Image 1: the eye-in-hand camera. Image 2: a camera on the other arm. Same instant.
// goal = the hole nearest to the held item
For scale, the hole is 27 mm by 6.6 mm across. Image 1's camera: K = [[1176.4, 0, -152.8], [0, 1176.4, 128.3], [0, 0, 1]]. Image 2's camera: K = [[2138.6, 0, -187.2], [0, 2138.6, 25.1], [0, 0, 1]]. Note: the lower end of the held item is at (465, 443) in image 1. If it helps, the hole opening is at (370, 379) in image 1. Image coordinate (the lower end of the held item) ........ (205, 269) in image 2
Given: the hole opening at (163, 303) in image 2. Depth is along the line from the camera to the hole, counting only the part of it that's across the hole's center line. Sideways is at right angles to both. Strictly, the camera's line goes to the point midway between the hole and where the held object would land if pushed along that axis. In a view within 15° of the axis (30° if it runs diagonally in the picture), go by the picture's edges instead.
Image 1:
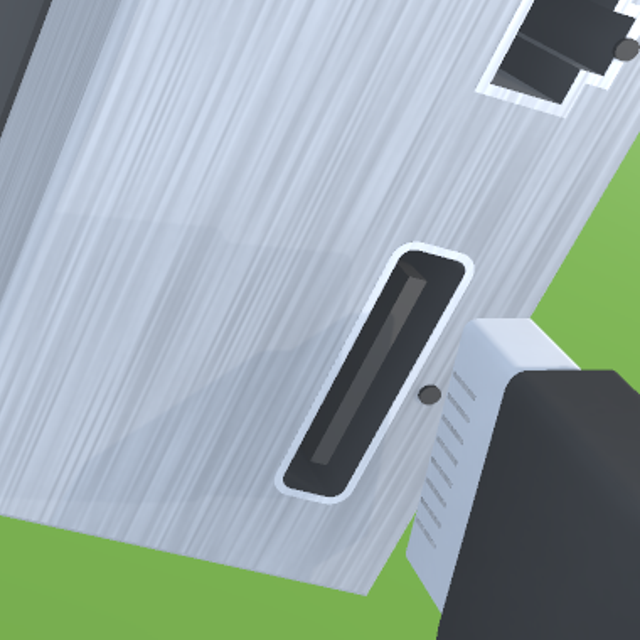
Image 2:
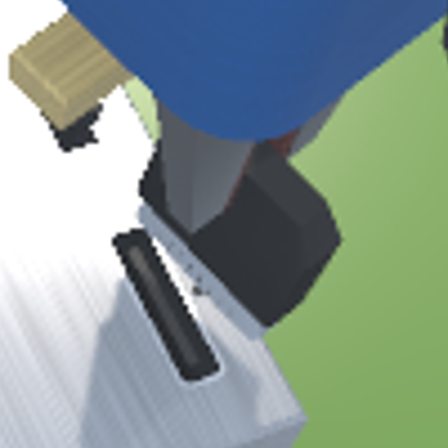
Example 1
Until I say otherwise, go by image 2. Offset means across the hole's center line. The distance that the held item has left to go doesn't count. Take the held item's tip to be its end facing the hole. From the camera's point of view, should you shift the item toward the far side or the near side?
The near side

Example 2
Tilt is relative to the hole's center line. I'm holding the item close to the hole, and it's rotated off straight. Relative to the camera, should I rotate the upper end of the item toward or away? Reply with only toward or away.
away

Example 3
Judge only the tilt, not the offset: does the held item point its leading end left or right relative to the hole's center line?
left

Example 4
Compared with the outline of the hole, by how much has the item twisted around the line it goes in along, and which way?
Anticlockwise, 17°.

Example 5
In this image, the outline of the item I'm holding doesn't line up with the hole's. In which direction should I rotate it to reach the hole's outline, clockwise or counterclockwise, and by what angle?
Clockwise, 17°.
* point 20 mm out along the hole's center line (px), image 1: (487, 527)
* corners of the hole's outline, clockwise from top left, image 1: (404, 246), (470, 264), (339, 499), (277, 485)
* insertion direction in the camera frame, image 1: [-0.04, -0.38, 0.93]
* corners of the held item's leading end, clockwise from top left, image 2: (132, 217), (160, 196), (279, 322), (251, 344)
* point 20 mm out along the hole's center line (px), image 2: (190, 243)
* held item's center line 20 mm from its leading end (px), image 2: (236, 211)
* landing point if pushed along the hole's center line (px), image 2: (194, 292)
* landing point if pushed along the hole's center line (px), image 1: (421, 392)

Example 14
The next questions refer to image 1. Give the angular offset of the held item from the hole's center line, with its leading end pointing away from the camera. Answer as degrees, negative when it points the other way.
-1

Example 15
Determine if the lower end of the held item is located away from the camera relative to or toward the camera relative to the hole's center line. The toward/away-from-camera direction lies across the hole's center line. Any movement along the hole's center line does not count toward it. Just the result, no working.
away

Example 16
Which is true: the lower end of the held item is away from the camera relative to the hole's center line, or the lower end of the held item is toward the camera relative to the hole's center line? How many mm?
4.6 mm away
